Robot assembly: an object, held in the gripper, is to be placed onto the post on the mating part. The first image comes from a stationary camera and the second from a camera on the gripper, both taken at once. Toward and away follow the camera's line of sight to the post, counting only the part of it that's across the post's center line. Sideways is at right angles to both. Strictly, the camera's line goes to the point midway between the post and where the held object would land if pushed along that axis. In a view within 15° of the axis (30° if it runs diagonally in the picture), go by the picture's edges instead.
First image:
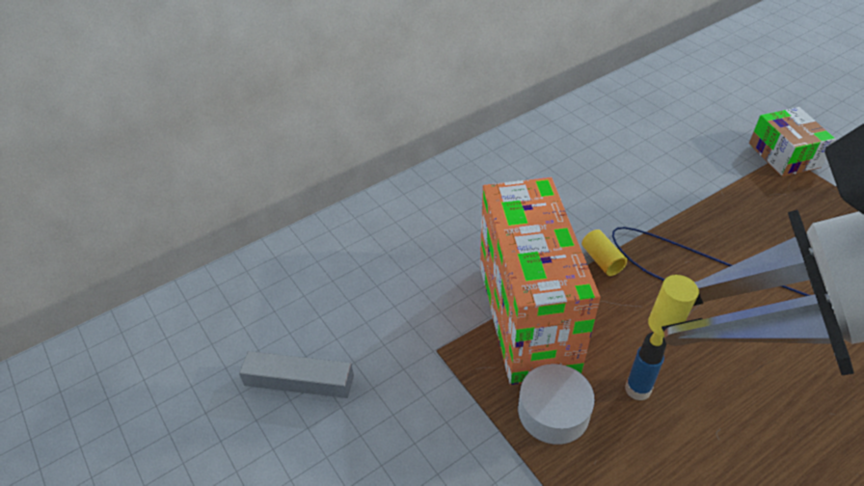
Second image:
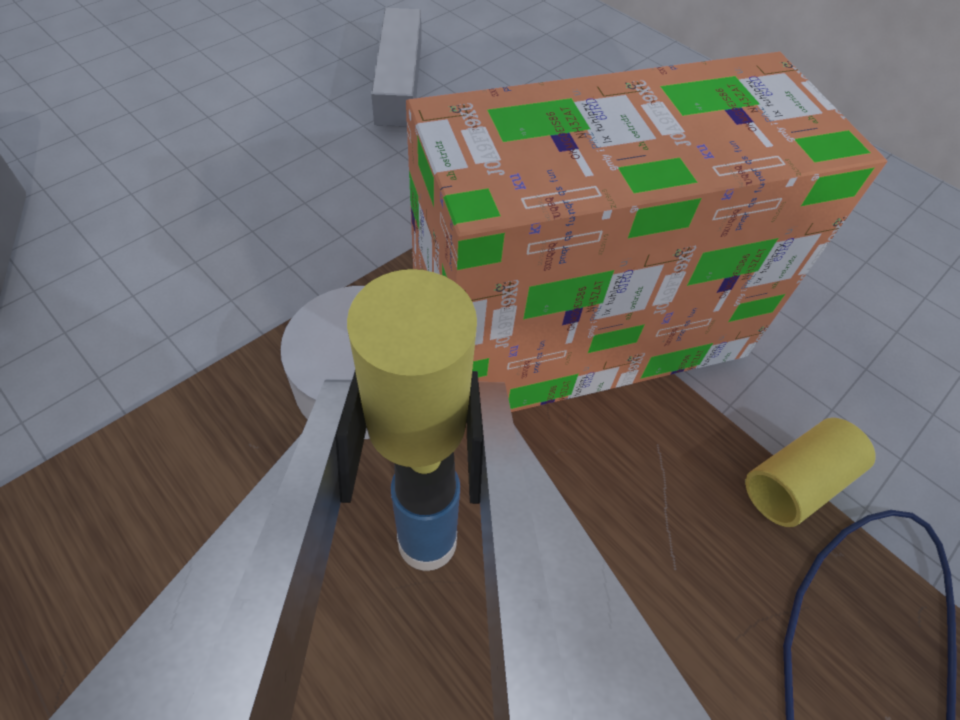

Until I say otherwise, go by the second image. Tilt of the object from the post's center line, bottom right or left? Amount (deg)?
0°
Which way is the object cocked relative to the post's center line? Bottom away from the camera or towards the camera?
away
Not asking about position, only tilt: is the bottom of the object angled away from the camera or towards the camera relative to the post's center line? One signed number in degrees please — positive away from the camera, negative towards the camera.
2
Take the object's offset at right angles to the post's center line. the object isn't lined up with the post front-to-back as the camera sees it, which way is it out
forward, toward the camera
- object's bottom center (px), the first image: [664, 324]
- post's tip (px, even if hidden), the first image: [659, 331]
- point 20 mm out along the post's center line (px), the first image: [666, 311]
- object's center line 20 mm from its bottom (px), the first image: [673, 304]
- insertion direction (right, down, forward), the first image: [0.03, 0.69, 0.72]
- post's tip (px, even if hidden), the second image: [423, 436]
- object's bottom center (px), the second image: [416, 421]
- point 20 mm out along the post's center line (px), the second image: [422, 388]
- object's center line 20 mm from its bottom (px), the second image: [414, 371]
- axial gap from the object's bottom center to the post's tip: 9 mm
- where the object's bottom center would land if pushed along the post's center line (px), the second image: [417, 440]
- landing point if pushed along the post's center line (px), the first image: [661, 332]
